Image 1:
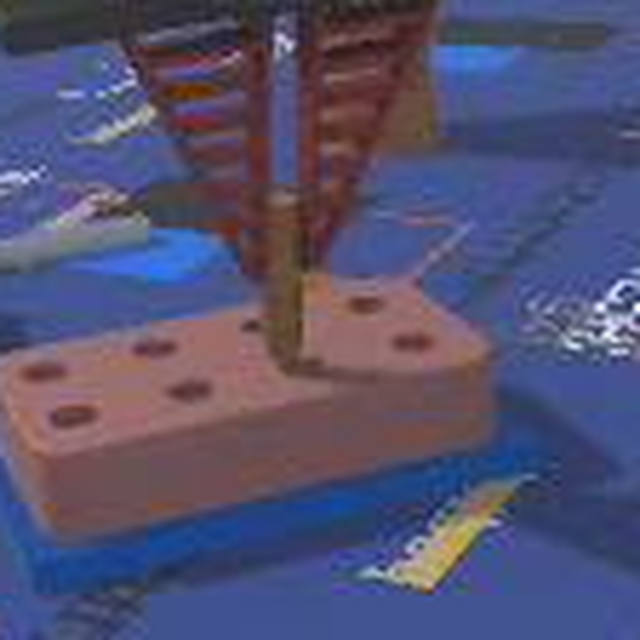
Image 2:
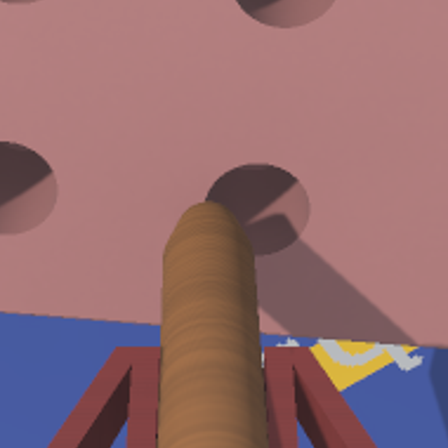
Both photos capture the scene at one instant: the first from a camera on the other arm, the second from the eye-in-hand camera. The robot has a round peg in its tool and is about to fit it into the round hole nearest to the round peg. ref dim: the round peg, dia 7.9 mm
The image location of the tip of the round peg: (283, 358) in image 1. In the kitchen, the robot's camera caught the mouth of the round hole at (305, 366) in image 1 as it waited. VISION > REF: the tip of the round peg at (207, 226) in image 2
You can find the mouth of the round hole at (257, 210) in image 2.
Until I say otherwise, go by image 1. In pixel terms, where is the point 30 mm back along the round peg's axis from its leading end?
(277, 211)
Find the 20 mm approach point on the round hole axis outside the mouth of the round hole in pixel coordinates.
(298, 269)
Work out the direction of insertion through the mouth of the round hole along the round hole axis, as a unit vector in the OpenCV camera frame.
[0.08, 0.94, 0.33]
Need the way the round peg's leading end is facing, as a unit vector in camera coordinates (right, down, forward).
[0.05, 0.93, 0.35]
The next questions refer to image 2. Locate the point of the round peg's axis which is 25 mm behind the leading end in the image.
(212, 425)
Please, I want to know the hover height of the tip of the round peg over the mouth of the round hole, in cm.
0.28 cm
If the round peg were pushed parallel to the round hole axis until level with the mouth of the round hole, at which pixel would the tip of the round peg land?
(208, 210)
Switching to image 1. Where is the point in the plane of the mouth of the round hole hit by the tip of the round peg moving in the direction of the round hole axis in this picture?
(284, 371)
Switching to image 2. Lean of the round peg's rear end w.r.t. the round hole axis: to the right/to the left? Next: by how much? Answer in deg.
Right, 1°
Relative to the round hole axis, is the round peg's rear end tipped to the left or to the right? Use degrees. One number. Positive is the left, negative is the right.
-1
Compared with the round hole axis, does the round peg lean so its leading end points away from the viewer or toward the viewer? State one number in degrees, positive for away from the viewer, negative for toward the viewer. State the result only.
-2
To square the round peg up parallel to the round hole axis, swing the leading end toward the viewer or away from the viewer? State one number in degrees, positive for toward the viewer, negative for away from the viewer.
-2
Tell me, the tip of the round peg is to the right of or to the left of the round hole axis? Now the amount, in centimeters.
Left, 0.45 cm
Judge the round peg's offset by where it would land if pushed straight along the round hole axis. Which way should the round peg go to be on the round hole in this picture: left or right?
right
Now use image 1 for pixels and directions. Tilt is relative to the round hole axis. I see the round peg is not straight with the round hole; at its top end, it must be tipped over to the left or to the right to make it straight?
It must be tipped to the left.
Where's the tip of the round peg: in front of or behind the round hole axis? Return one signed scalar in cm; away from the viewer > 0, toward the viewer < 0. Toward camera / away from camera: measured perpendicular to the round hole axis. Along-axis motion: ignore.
-0.19
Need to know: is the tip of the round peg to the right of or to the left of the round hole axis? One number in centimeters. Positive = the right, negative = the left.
-0.41
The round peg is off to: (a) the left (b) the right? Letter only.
a
